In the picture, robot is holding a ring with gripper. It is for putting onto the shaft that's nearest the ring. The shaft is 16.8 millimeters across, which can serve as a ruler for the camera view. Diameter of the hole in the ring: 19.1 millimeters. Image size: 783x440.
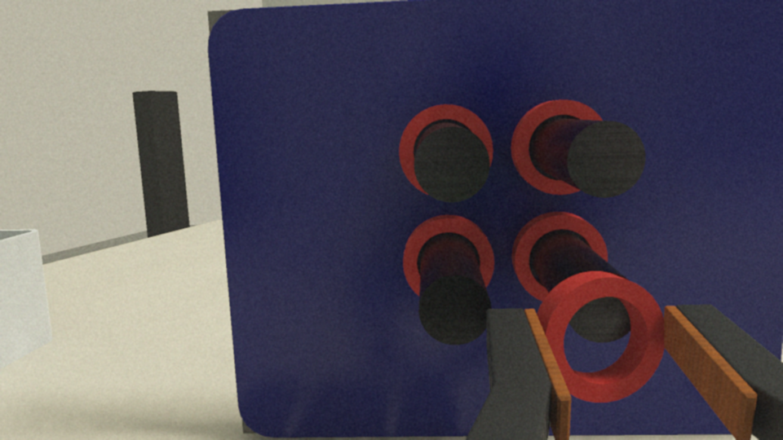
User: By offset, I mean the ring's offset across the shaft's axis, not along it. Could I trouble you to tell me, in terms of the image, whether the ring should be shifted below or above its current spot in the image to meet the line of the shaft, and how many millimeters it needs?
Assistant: Above, 4.6 mm
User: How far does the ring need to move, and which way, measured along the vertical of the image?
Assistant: 4.6 mm toward the top
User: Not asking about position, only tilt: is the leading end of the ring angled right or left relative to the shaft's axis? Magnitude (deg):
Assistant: Left, 11°
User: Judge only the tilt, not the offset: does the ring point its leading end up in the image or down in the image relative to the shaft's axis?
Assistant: Down
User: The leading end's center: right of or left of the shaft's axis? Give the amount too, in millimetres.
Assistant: Left, 3.3 mm
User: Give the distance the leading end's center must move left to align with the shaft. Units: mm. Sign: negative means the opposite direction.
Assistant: -3.3
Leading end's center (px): (590, 331)
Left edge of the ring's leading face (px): (532, 333)
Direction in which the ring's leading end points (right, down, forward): [-0.14, -0.11, 0.98]
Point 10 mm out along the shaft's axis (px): (616, 322)
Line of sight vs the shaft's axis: 23°
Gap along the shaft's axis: 2.9 mm
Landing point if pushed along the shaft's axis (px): (587, 326)
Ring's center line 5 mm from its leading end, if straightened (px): (596, 339)
